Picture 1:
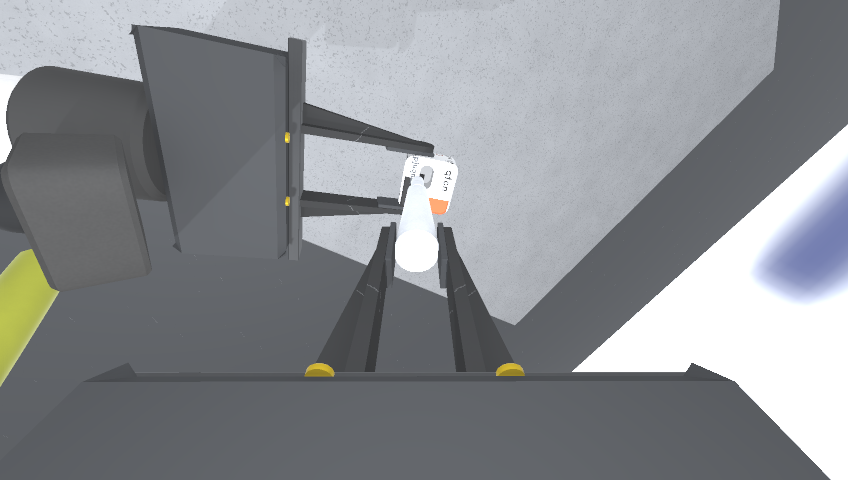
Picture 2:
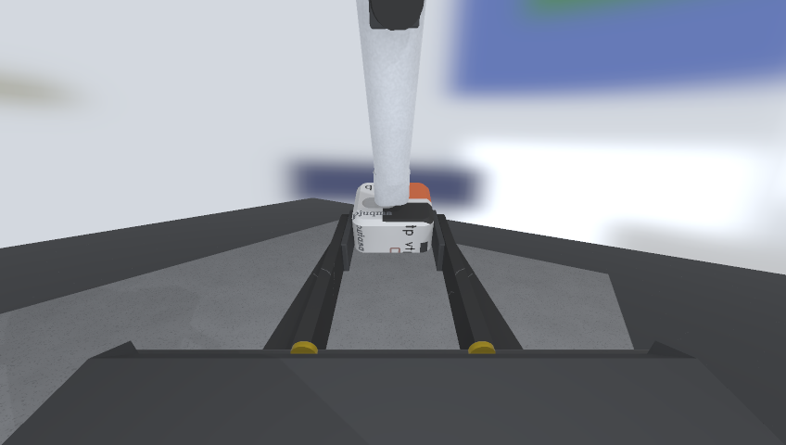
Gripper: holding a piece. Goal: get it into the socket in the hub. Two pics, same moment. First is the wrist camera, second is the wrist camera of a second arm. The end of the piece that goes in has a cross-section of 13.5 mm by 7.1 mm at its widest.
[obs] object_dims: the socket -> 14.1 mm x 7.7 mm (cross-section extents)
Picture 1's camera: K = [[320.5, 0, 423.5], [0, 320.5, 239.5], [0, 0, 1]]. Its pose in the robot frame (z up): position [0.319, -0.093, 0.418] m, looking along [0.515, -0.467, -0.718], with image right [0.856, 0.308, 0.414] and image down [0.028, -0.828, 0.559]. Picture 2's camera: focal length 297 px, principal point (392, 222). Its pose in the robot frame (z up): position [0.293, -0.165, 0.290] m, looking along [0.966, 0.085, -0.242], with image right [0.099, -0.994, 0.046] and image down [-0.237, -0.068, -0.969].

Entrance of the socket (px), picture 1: (425, 177)
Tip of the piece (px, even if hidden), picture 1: (417, 187)
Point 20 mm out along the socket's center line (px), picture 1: (426, 190)
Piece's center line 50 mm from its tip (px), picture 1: (416, 228)
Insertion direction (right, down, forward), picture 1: [-0.02, -0.50, 0.87]
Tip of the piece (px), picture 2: (391, 200)
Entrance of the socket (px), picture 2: (379, 202)
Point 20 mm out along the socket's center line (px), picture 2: (377, 158)
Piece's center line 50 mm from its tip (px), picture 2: (391, 56)
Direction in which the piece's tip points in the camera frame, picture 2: [0.00, 0.78, 0.63]
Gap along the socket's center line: 4 mm
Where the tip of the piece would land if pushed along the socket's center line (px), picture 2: (391, 208)
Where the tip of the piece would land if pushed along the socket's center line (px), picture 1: (417, 184)
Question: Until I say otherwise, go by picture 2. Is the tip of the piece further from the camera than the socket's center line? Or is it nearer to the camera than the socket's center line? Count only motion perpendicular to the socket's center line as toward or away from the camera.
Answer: Nearer
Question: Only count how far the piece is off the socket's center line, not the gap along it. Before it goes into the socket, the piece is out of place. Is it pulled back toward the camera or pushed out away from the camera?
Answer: Pulled back
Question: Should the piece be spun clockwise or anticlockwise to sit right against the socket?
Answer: clockwise
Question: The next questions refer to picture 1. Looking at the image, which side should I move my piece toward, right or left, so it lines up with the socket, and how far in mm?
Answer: Right, 5 mm
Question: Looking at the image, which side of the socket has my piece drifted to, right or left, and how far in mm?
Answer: Left, 5 mm
